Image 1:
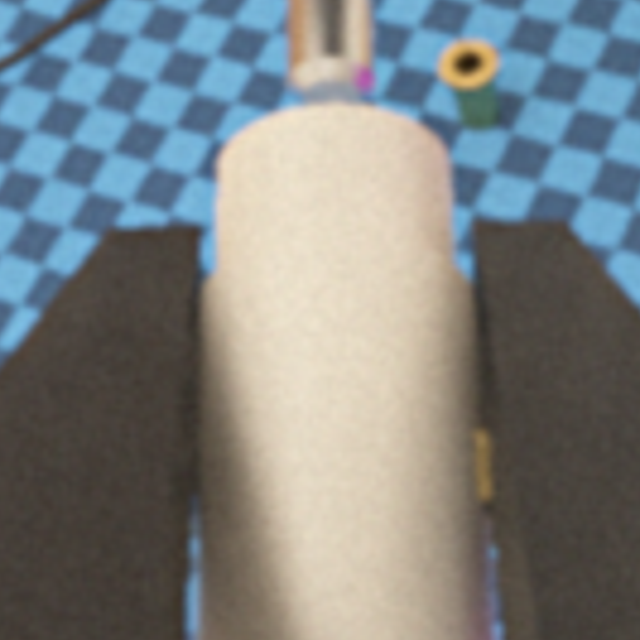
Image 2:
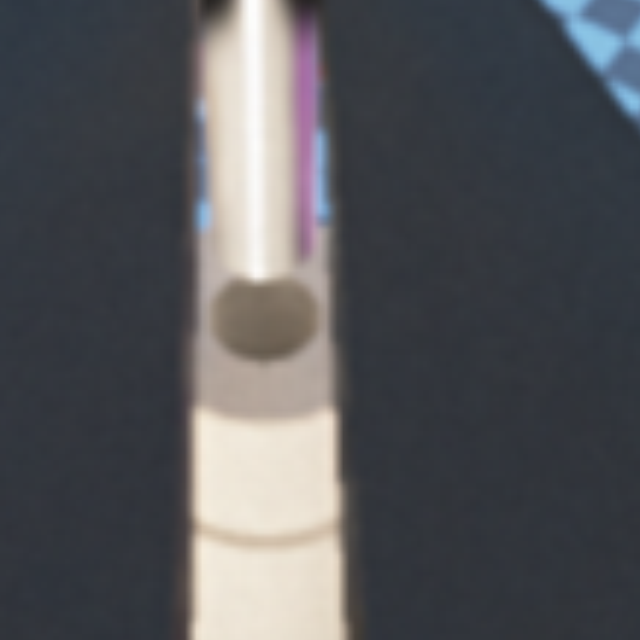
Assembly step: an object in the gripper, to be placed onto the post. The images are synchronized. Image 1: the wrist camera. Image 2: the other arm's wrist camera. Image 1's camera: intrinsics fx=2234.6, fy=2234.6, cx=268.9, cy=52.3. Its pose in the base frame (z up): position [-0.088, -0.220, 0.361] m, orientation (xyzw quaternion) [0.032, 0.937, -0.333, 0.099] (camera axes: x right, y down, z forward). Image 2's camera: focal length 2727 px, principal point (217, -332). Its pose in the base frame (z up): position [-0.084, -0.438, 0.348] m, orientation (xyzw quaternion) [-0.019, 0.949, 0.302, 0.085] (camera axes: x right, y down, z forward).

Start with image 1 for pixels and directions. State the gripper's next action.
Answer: It's lined up and straight, so slide it straight on.
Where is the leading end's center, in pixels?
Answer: (333, 167)
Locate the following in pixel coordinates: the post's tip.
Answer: (331, 96)
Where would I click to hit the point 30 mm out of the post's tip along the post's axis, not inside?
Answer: (339, 483)
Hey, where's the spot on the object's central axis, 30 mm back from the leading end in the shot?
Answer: (343, 579)
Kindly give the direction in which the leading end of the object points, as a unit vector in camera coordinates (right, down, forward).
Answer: [0.00, -0.81, 0.59]
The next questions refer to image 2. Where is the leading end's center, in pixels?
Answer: (264, 316)
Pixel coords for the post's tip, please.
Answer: (262, 248)
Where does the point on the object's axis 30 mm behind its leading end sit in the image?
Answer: (269, 597)
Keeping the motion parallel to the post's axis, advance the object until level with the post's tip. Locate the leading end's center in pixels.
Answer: (263, 248)
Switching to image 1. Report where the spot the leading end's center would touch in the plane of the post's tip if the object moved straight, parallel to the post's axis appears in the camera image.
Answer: (332, 96)
